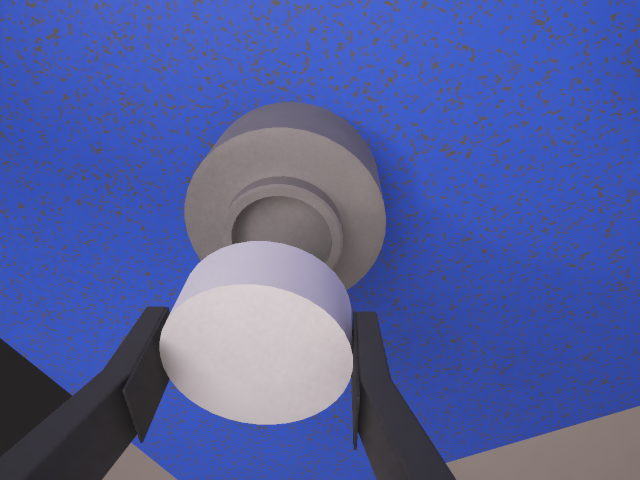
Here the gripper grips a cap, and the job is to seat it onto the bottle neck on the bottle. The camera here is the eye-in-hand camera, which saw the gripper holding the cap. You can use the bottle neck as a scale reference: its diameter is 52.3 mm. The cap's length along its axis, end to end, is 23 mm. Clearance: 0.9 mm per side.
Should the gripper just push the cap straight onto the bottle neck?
No. Shift the cap 1.9 mm closer to the camera. Then guide it straight on.

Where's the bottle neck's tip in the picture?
(281, 241)

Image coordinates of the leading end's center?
(267, 312)

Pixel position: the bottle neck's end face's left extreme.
(223, 229)

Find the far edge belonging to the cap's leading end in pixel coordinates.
(254, 370)

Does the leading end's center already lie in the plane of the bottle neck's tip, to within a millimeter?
no

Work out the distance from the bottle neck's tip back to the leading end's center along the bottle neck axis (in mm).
43.9 mm

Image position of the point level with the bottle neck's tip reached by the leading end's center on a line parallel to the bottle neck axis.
(281, 245)

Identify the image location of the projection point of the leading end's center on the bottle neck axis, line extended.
(267, 308)
